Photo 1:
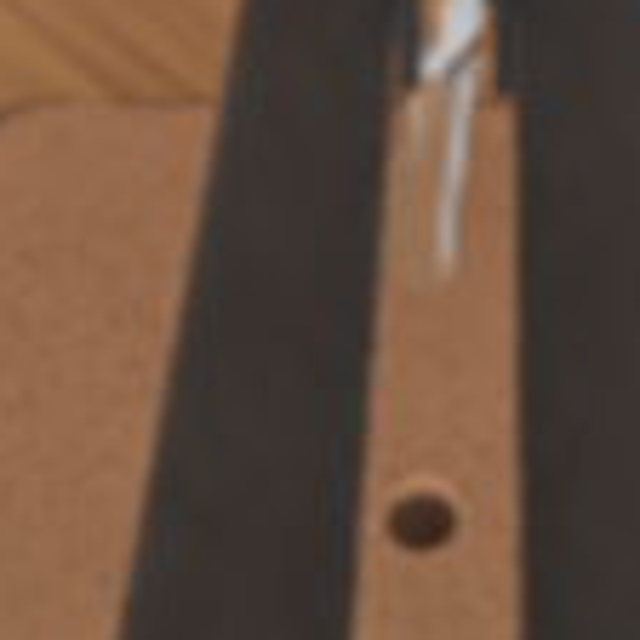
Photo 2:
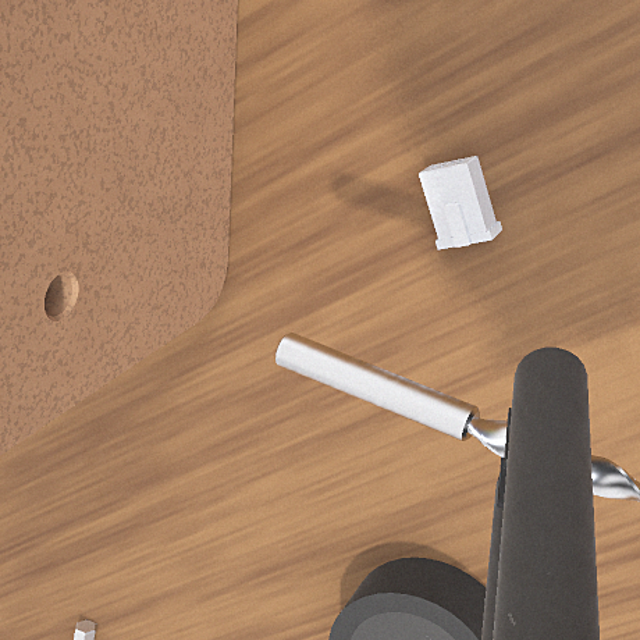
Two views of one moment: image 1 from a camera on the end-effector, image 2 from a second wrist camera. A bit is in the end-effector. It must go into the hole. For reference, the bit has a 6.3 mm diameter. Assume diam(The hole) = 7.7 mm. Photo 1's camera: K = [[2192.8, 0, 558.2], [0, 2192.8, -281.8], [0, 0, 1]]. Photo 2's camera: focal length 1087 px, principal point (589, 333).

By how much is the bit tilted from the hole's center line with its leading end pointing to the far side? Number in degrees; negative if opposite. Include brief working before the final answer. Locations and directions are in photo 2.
If it were straight, the bit would be seen about 67° from end-on
It's seen about 65° from end-on
Its rear end leans 67 - 65 = 2° to the near side, so its leading end points to the far side
So: 2
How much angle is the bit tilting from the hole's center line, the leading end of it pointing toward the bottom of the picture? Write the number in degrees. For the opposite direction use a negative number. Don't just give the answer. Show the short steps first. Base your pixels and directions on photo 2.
Leading end at (283, 347)
50 mm back along its center line: (542, 453)
If it were straight, that would be at (554, 424)
The difference has a component of 30.9 px toward the bottom of the picture
At about 5.98 px/mm, that's 30.9 / 5.98 = 5.2 mm
Its rear end leans asin(5.2 / 50) = 6° that way, so its leading end points toward the top of the picture
So: -6
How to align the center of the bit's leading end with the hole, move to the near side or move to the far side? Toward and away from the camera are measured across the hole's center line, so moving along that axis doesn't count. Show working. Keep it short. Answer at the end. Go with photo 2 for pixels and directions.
Photo 2: leading end at (283, 347), hole at (61, 296)
Photo 1: leading end at (422, 264), hole at (421, 514)
Let g be the gap along the axis, d the offset away from photo 2's camera, and s the offset downward in photo 2
s ≈ -1.9 mm
In photo 2 it looks 35.9 mm out along the axis: 0.84 g + 0.55 d = 35.9
In photo 1 it looks 0.3 mm across the axis (right is positive): 0.55 d + 0.84 s = 0.3
Solving: g = 40.5 mm, d = 3.4 mm
So: near side
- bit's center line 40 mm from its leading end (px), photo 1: (451, 24)
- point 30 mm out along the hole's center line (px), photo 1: (419, 360)
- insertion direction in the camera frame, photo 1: [-0.04, 0.76, 0.65]
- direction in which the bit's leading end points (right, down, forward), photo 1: [-0.11, 0.69, 0.71]
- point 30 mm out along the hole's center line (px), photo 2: (215, 340)
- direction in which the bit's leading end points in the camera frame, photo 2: [-0.92, -0.35, 0.18]
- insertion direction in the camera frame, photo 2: [-0.96, -0.26, 0.14]
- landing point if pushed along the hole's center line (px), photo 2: (75, 289)
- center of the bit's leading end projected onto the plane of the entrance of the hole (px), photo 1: (423, 482)
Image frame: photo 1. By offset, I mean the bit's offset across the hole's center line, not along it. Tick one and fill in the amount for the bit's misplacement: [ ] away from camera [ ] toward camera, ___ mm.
Away from camera, 3.8 mm
